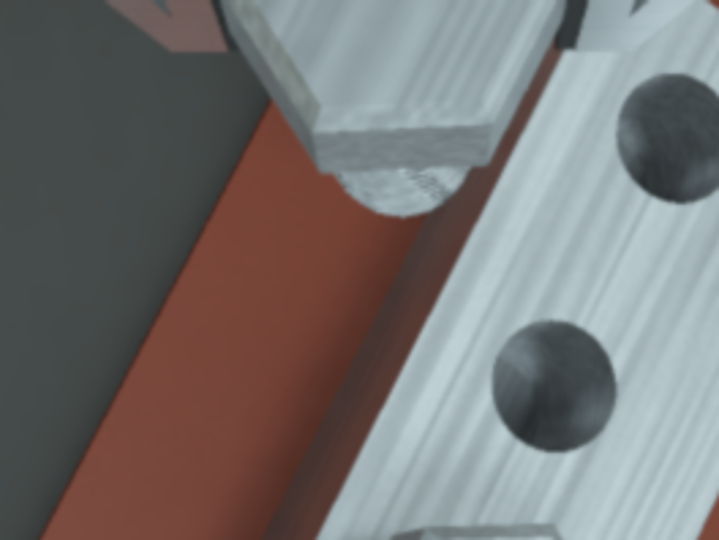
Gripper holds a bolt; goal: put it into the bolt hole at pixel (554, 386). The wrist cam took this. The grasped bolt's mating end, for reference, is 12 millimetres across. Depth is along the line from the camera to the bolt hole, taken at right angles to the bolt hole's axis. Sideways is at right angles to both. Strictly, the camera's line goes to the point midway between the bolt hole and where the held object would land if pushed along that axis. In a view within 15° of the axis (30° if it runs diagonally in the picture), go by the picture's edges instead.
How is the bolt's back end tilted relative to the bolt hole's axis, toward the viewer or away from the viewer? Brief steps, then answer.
Leading end at (401, 144)
30 mm back along its center line: (396, 28)
If it were straight, that would be at (524, 32)
The difference has a component of 102.2 px toward the viewer
At about 14.2 px/mm, that's 102.2 / 14.2 = 7.2 mm
Its back end leans asin(7.2 / 30) = 14° that way, so its leading end points away from the viewer
=> toward
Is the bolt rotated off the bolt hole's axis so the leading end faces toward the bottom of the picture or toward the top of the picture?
down
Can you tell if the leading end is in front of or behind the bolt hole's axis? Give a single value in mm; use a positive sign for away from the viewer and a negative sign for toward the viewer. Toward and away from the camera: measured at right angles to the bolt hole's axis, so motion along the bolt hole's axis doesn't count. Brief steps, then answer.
Leading end at (401, 144), bolt hole at (554, 386)
Gap along the axis ≈ 18.6 mm
Pushed straight in, it lands at (344, 196)
Its miss has a component of 87.2 px toward the viewer
Scale that way ≈ 10.5 px/mm
Offset = 87.2 / 10.5 = 8.3 mm
=> -8.3
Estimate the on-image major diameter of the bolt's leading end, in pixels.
144
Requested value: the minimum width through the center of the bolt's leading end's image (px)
143
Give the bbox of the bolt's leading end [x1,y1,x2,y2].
[329, 72, 472, 216]
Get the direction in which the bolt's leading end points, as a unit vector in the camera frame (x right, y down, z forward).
[0.00, 0.00, 1.00]
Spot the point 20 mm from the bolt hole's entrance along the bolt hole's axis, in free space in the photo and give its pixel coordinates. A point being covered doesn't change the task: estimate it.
(638, 354)
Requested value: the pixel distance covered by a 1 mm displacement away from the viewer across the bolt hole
10.3
